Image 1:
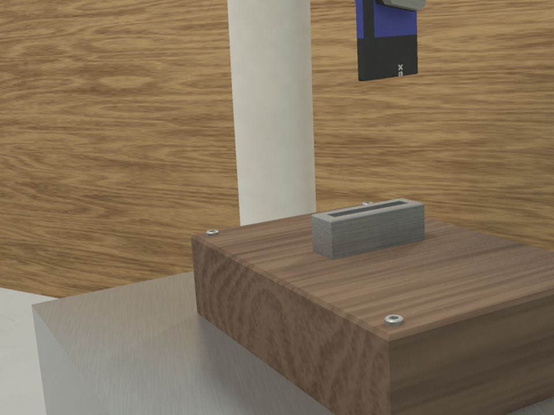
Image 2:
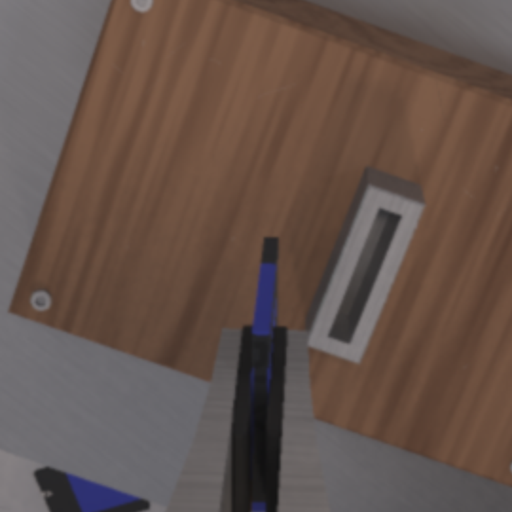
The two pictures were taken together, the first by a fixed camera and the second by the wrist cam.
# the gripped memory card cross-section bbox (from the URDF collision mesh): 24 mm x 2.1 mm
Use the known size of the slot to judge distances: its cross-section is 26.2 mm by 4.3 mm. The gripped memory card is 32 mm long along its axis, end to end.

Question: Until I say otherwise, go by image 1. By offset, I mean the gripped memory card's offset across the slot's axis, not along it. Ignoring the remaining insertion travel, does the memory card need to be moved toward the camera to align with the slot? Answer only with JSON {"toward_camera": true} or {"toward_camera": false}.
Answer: {"toward_camera": false}
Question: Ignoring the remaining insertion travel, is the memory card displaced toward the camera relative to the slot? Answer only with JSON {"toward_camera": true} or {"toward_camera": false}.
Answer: {"toward_camera": true}
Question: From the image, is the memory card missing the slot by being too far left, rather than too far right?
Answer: No
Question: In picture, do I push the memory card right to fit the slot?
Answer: No
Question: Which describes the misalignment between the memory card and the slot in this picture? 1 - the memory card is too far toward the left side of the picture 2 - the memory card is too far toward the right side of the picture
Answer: 2
